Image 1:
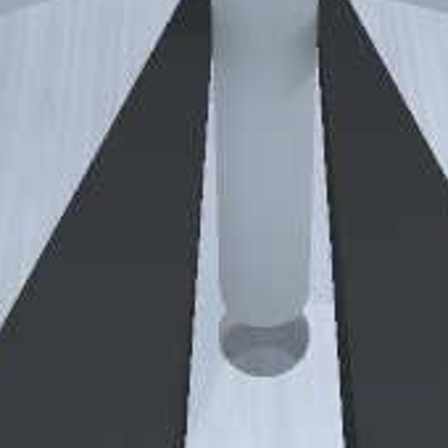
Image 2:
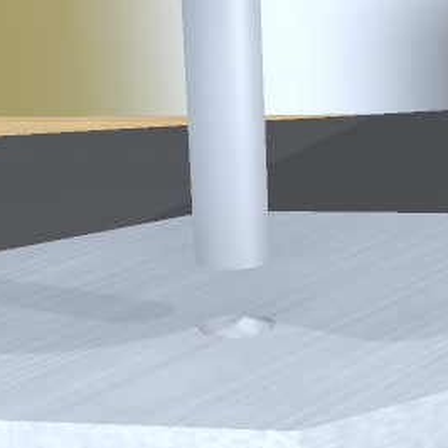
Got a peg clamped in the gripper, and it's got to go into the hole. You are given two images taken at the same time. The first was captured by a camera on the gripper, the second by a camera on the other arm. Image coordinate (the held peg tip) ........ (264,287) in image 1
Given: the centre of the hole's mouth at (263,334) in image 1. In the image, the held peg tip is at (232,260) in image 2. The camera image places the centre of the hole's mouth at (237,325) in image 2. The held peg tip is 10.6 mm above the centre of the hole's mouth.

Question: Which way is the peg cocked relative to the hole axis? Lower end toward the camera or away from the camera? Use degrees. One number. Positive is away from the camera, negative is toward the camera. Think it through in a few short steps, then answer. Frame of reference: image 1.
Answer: If it were straight, the peg would be seen about 33° from end-on
It's seen about 36° from end-on
Its rear end leans 36 - 33 = 3° away from the camera, so its lower end points toward the camera
So: -3
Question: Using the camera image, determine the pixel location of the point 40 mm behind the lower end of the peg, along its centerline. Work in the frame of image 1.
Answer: (264,61)
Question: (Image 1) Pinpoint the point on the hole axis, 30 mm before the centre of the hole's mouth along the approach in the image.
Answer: (263,191)
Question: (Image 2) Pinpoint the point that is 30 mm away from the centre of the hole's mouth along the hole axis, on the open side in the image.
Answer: (222,135)
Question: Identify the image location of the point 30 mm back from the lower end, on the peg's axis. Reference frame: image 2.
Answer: (223,63)
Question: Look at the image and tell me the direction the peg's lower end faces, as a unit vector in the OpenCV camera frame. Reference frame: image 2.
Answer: [0.01, 0.93, 0.36]
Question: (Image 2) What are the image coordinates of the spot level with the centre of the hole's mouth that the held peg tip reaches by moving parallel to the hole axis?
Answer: (237,326)
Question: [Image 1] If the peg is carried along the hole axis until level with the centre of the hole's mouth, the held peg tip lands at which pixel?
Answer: (264,334)
